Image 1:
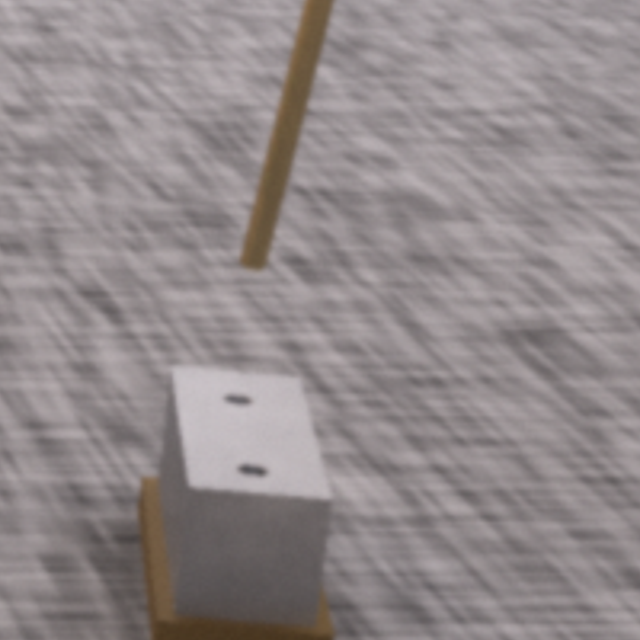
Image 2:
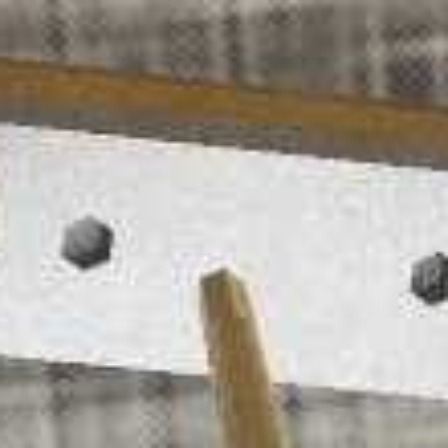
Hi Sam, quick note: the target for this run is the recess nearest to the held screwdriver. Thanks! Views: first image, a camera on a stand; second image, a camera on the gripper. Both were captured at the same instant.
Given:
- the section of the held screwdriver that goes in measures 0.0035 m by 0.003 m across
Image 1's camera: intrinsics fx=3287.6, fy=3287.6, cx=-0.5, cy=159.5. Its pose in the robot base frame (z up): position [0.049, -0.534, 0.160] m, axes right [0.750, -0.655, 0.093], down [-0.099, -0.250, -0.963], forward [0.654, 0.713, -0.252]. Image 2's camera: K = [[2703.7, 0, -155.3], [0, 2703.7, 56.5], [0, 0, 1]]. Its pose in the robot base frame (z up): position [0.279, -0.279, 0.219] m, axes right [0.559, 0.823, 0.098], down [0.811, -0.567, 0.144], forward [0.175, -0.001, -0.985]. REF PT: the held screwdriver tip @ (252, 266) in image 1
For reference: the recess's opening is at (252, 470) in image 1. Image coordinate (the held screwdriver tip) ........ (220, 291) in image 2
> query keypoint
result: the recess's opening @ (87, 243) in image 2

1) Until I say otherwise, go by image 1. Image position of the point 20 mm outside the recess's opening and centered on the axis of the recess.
(271, 317)
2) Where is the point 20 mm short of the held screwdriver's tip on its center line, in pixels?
(289, 119)
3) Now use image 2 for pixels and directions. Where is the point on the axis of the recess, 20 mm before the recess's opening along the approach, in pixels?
(142, 306)
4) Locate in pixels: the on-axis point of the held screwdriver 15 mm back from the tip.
(239, 369)
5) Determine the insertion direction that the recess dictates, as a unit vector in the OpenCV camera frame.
[-0.10, -0.14, 0.98]
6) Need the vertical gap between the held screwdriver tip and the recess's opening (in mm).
25.2
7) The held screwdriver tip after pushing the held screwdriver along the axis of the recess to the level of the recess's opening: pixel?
(142, 214)
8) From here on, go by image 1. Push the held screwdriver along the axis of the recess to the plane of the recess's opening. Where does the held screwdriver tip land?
(229, 457)
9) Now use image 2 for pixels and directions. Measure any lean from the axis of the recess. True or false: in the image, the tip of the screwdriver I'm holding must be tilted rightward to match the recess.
False
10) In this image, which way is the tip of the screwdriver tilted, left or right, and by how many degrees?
Right, 9 degrees
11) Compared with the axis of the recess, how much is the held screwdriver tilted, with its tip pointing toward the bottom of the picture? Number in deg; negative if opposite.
-5
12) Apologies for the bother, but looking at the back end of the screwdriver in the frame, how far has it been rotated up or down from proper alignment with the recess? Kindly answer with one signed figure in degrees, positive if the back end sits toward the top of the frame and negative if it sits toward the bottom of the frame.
-5°
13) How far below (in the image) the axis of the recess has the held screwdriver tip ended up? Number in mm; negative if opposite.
-2.2
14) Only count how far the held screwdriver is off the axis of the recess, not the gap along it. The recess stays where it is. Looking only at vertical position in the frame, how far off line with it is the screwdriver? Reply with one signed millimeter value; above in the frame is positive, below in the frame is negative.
+2.2 mm
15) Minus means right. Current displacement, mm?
-4.1 mm
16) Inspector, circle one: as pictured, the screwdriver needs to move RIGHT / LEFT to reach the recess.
Left
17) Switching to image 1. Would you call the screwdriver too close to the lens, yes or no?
No
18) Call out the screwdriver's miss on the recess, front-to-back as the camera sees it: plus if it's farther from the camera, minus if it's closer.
+3.5 mm
